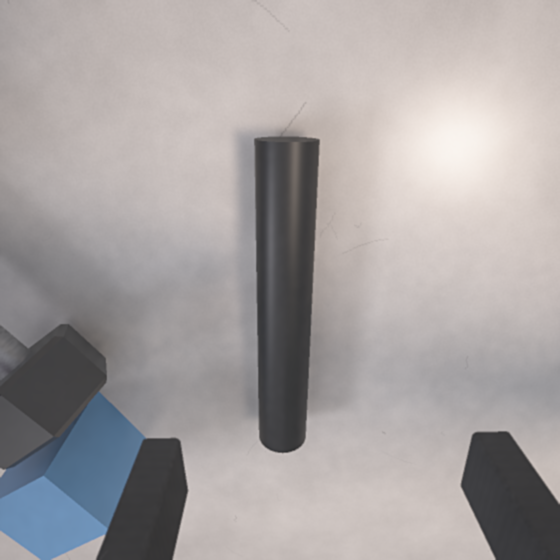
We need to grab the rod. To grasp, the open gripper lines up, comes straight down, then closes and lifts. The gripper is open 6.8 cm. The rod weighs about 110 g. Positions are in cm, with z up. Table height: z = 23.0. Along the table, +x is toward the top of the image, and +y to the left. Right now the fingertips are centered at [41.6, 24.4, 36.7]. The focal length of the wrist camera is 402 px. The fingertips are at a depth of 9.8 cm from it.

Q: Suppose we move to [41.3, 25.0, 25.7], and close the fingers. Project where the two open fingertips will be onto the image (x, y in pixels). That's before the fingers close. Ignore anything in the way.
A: [220, 288] and [358, 285]

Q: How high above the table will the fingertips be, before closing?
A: 2.7 cm

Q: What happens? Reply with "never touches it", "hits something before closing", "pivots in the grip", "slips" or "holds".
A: slips

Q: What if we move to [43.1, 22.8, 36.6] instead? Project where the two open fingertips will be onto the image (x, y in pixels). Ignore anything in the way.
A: [248, 414] and [544, 408]

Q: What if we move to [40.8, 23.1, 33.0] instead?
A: [248, 394] and [452, 390]
